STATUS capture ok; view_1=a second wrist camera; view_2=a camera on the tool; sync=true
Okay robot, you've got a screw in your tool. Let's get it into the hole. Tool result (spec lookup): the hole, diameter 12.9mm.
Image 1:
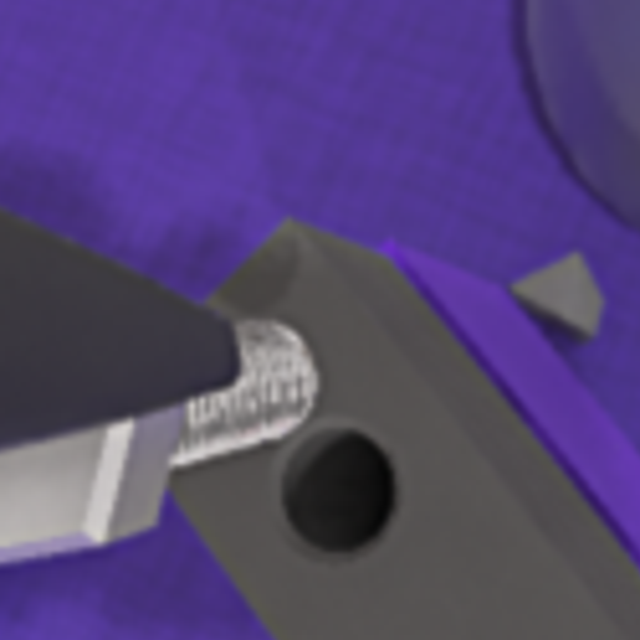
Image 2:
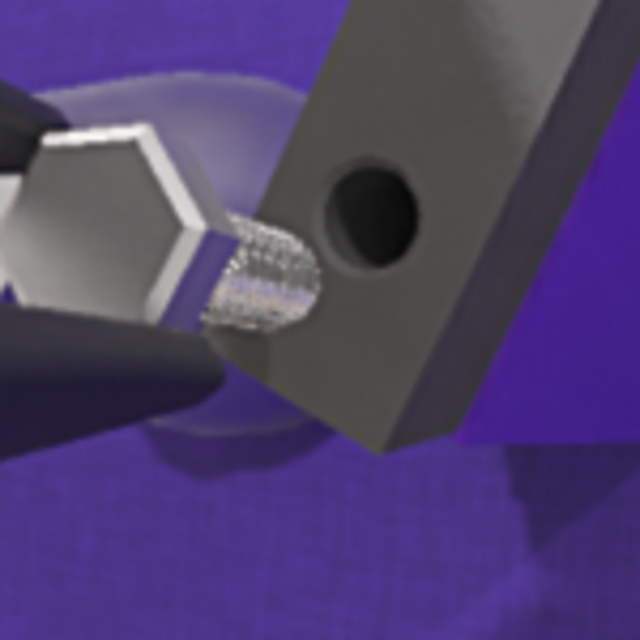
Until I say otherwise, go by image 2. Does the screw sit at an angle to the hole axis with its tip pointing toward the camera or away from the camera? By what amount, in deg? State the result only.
Away, 7.2°

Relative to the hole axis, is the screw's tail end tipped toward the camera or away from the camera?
Toward

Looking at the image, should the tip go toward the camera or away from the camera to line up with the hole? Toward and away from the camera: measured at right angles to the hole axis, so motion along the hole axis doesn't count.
Toward

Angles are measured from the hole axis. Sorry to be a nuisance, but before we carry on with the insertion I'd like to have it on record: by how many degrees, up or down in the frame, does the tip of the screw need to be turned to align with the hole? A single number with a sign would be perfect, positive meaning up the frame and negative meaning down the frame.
+5.8°

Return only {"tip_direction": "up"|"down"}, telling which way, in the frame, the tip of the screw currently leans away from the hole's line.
{"tip_direction": "down"}
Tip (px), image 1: (262, 379)
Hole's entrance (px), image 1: (333, 489)
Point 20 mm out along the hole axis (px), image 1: (246, 486)
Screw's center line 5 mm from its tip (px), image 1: (242, 383)
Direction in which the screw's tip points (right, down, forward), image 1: [0.45, -0.13, 0.89]
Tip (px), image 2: (274, 281)
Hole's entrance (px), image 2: (366, 217)
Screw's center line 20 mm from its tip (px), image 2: (209, 264)
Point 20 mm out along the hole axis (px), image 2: (293, 211)
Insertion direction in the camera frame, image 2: [0.50, -0.02, 0.87]
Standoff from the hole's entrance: 8.6 mm
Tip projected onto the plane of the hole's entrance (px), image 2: (305, 281)
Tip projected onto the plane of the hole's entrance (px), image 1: (298, 385)
